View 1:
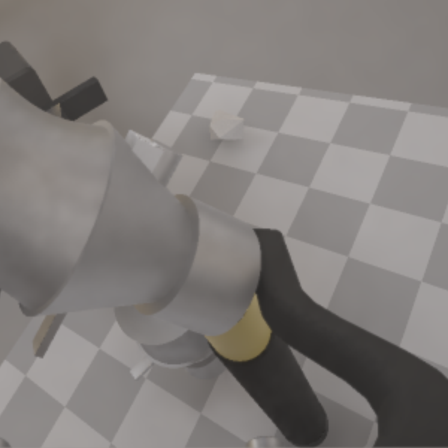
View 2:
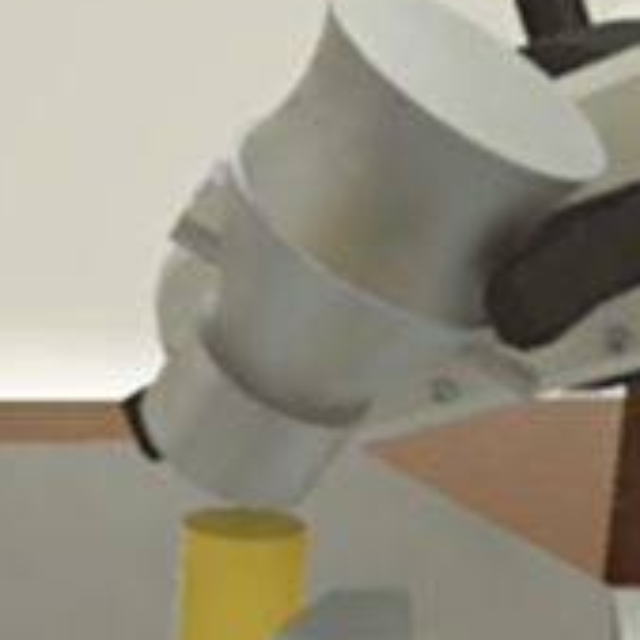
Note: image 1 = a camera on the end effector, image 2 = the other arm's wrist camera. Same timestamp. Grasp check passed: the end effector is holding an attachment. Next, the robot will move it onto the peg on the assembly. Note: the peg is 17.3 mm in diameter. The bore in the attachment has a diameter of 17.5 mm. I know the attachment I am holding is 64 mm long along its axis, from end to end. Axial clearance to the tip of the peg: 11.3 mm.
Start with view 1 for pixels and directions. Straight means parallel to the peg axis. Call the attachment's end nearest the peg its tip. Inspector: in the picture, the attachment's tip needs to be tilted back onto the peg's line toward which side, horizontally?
Left
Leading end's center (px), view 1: (220, 275)
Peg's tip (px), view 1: (216, 295)
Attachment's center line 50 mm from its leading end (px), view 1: (21, 196)
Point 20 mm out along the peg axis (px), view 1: (190, 258)
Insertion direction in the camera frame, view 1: [0.40, 0.63, 0.67]
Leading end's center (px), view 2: (231, 438)
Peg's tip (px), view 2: (245, 523)
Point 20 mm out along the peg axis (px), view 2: (255, 383)
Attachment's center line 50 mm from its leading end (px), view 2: (414, 162)
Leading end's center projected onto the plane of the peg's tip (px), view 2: (225, 516)
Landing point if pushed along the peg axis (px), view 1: (233, 295)
